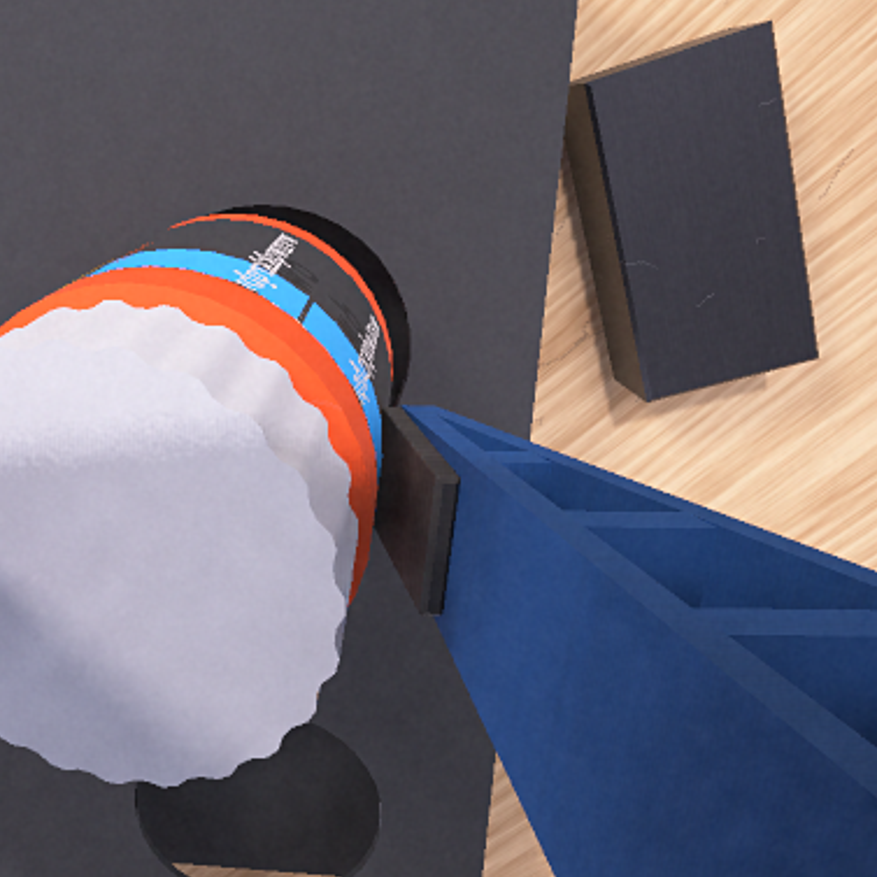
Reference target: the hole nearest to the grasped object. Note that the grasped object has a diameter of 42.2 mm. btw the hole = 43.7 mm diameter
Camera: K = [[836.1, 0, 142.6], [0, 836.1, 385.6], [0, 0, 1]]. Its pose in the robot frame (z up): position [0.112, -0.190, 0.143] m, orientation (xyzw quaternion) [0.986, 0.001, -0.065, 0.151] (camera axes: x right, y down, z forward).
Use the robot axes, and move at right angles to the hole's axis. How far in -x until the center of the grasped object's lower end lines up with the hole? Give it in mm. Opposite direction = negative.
-3
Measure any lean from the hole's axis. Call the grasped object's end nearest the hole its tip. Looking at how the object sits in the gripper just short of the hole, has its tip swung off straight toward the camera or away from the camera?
Its tip has swung 3° toward the camera.
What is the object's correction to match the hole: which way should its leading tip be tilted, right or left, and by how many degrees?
Left, 11 degrees
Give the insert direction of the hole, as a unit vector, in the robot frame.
[0.00, 0.00, -1.00]
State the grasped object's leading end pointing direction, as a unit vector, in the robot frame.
[0.18, 0.04, -0.98]
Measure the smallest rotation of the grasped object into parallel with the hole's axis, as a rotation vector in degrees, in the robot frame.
[-2, 11, 0]
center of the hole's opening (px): (258, 354)
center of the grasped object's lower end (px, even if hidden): (236, 363)
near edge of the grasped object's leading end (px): (240, 227)
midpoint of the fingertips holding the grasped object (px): (153, 462)
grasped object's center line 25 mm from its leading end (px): (191, 429)
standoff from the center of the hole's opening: 7 mm
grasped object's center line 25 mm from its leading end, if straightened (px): (232, 423)
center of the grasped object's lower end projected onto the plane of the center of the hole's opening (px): (238, 350)
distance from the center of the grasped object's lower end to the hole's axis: 3 mm
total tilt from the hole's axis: 11 degrees
